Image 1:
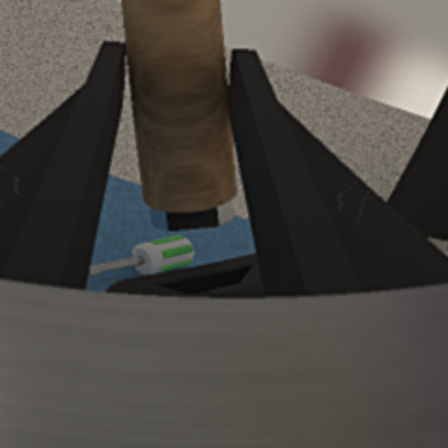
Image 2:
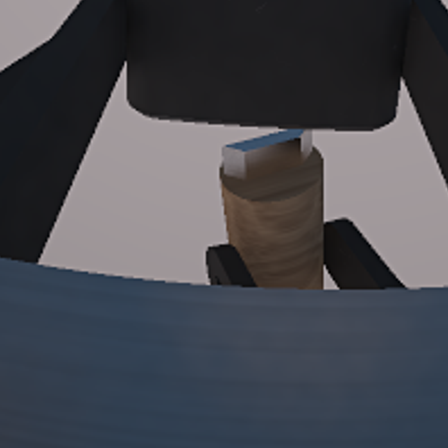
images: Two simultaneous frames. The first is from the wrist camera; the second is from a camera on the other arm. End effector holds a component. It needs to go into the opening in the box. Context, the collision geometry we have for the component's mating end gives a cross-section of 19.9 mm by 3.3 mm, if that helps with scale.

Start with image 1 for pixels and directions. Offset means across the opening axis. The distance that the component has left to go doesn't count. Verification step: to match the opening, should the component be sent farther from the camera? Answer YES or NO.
NO
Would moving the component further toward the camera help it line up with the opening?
Yes
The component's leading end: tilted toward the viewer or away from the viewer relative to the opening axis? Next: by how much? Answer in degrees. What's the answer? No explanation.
toward, 8°
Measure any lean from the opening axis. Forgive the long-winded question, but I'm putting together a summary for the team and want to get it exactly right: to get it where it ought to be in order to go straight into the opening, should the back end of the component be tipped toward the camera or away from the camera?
Toward
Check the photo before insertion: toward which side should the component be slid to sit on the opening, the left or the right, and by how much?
The right, 6 mm
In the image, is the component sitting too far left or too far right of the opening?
Left
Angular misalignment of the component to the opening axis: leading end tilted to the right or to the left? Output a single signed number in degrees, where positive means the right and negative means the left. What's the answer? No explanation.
10
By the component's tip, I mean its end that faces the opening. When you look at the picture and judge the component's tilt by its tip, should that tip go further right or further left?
The tip should go further left.
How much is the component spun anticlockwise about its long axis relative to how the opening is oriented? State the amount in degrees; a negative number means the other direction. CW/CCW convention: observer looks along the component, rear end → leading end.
-20
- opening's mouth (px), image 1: (211, 280)
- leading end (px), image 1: (193, 226)
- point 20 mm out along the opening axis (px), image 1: (218, 216)
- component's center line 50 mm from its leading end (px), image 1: (173, 30)
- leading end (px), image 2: (269, 139)
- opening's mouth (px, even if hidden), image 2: (262, 113)
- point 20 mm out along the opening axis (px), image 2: (257, 194)
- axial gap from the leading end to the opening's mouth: 12 mm
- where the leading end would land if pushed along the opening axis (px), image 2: (273, 92)
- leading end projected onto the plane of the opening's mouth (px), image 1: (189, 262)
